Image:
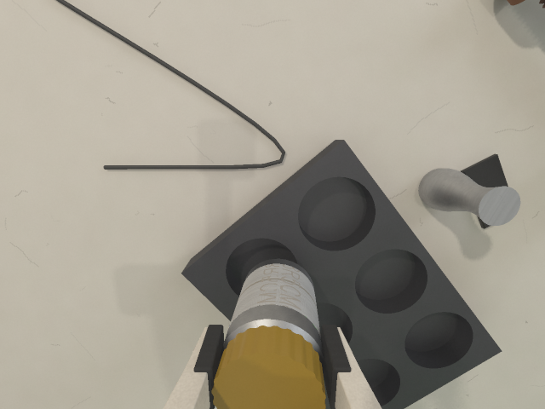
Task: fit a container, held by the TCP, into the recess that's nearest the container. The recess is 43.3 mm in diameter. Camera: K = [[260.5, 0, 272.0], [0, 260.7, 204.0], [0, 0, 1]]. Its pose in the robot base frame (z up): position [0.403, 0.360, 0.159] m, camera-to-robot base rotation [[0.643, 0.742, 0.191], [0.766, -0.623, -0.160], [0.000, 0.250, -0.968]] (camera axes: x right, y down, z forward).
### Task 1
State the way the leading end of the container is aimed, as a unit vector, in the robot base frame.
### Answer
[0.05, 0.06, -1.00]
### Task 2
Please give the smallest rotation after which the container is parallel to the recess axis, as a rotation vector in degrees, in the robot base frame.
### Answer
[-3, 3, 0]
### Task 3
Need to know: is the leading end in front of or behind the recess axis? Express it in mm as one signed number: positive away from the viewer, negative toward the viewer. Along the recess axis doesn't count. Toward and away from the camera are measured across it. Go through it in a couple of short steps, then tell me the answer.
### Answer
Leading end at (278, 289), recess at (262, 272)
Gap along the axis ≈ 8.3 mm
Pushed straight in, it lands at (278, 281)
Its miss has a component of 8.7 px away from the viewer
Scale that way ≈ 1.51 px/mm
Offset = 8.7 / 1.51 = 5.8 mm
Final answer: +5.8
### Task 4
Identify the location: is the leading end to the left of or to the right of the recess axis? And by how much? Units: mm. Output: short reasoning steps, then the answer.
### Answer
Leading end at (278, 289), recess at (262, 272)
Gap along the axis ≈ 8.3 mm
Pushed straight in, it lands at (278, 281)
Its miss has a component of 16.3 px to the right
Scale that way ≈ 1.68 px/mm
Offset = 16.3 / 1.68 = 9.7 mm
Final answer: right, 9.7 mm
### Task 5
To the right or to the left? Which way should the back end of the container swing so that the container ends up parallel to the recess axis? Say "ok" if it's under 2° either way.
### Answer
right
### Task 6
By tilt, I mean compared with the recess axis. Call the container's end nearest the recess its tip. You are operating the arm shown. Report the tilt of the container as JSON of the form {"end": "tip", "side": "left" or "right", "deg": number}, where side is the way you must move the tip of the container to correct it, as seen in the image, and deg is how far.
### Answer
{"end": "tip", "side": "left", "deg": 4}
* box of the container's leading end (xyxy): [247, 260, 310, 316]
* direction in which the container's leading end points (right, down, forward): [0.08, -0.25, 0.97]
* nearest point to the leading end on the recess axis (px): (261, 279)
